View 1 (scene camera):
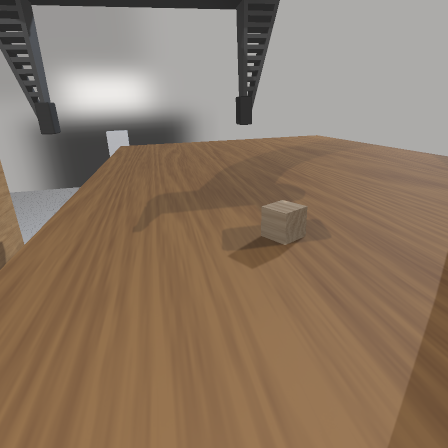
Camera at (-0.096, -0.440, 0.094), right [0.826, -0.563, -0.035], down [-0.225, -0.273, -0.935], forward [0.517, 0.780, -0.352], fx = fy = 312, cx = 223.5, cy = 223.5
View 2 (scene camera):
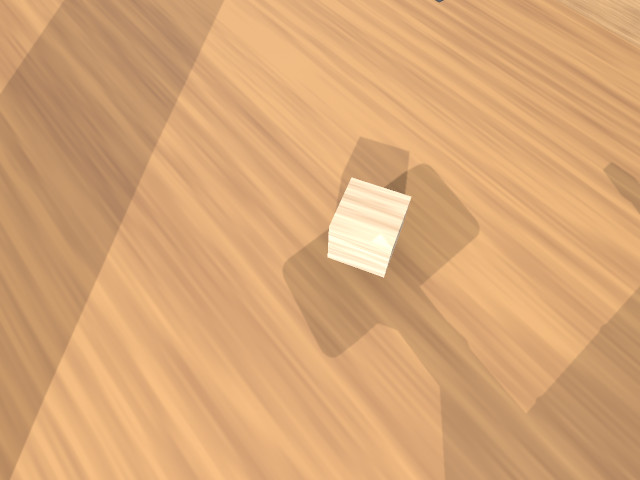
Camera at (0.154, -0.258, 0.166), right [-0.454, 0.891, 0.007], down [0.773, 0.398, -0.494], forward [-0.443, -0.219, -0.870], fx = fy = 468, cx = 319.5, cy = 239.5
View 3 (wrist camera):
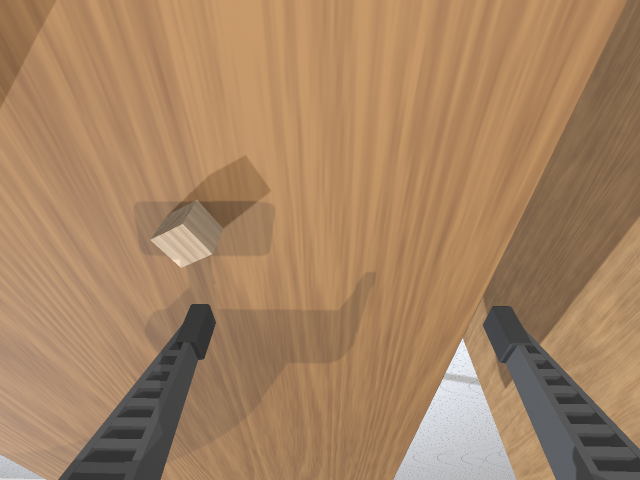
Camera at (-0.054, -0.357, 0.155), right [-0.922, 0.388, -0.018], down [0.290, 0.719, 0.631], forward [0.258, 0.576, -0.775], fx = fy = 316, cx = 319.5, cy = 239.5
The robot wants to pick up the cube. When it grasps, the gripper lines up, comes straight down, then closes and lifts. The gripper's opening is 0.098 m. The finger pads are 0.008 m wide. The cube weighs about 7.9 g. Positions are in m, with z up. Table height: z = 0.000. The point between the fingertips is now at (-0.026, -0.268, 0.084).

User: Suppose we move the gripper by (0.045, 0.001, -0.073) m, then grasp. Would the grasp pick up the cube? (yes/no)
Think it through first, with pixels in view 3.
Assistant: Open fingertips: (184, 231) and (353, 231)
Their height above the table: 0.011 m
Way in: a finger hits the cube at (172, 237).
Answer: no
